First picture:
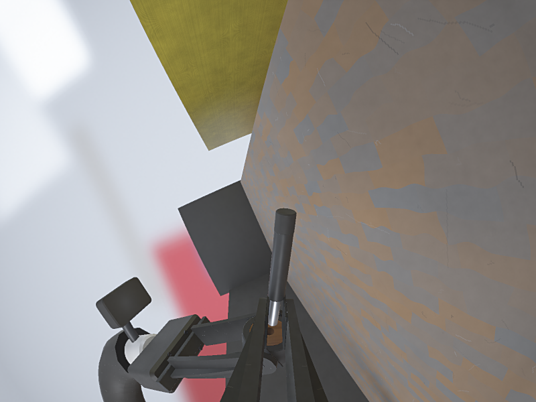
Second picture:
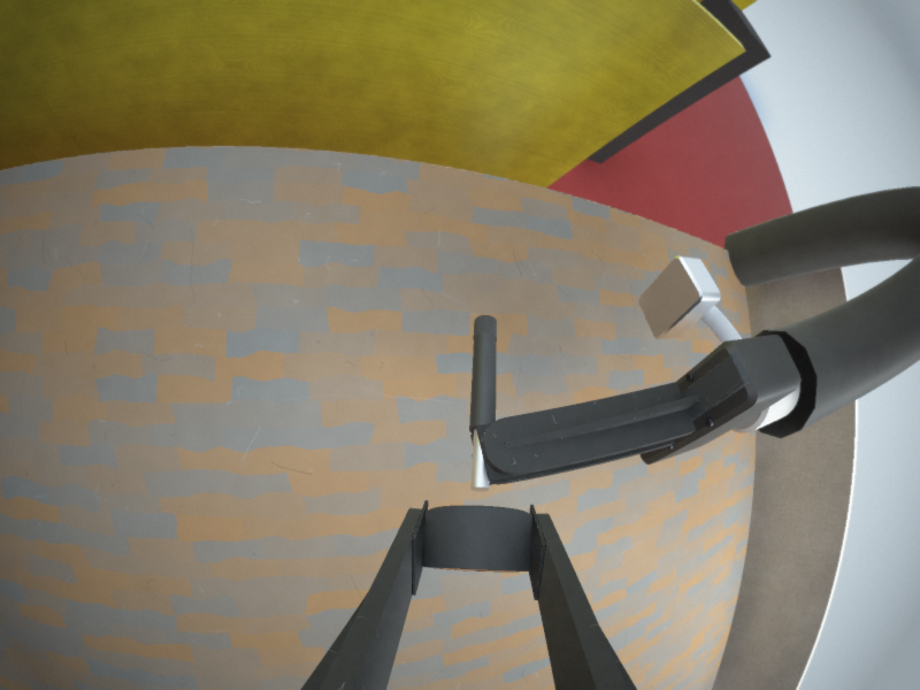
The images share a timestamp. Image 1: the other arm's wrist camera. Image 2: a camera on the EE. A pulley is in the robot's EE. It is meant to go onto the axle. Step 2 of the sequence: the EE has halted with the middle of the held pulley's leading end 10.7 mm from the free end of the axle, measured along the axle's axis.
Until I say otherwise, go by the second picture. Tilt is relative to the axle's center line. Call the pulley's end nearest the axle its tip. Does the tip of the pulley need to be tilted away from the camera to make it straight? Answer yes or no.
yes

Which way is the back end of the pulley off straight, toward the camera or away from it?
Away from the camera, by 2.0°.
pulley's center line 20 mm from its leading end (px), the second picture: [476, 566]
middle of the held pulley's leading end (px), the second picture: [478, 514]
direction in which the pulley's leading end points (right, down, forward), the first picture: [0.04, -0.96, -0.28]
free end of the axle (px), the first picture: [272, 322]

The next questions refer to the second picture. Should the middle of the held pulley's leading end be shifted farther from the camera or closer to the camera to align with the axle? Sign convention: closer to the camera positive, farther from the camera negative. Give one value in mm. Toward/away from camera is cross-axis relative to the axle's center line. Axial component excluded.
-1.8
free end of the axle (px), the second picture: [480, 489]
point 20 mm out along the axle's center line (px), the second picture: [477, 538]
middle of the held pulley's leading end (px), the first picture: [268, 331]

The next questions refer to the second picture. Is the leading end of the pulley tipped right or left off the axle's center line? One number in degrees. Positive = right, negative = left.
0.1
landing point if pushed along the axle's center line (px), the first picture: [270, 321]
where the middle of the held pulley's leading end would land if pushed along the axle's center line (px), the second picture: [480, 487]
